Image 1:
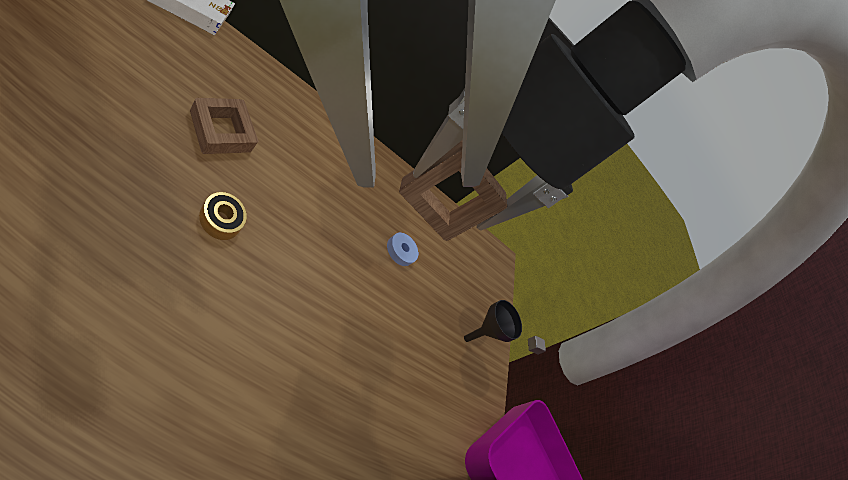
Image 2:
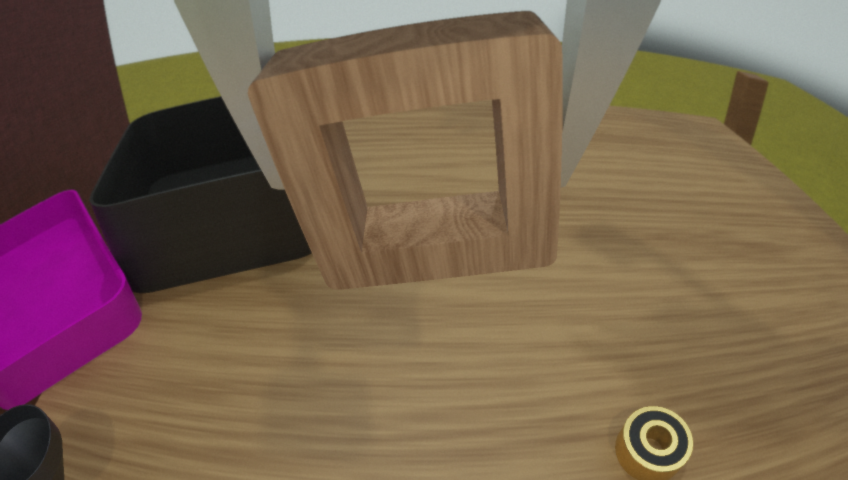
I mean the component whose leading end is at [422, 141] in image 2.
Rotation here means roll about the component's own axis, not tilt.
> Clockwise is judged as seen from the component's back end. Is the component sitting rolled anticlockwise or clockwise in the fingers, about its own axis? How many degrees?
Anticlockwise, 9°
